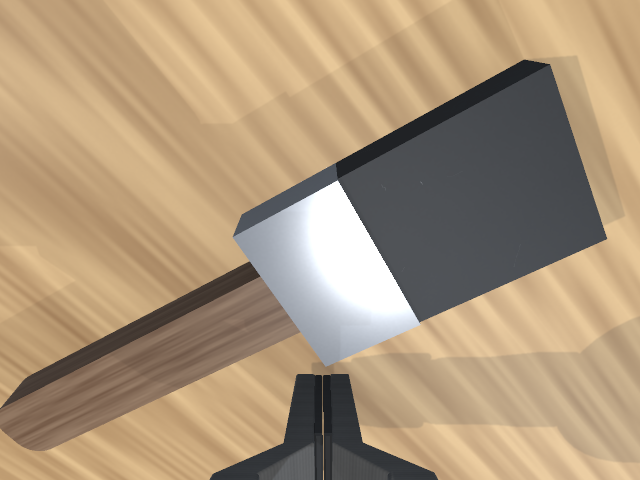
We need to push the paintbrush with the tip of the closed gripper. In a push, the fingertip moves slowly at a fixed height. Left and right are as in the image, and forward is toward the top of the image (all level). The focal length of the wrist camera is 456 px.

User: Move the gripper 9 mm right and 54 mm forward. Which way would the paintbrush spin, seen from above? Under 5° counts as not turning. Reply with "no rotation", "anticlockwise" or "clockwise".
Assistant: anticlockwise

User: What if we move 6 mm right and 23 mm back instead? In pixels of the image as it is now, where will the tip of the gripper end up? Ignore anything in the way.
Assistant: (343, 458)

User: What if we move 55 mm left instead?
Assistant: (129, 404)

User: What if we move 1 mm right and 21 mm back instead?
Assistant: (327, 455)

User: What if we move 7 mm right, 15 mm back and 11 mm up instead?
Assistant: (347, 476)
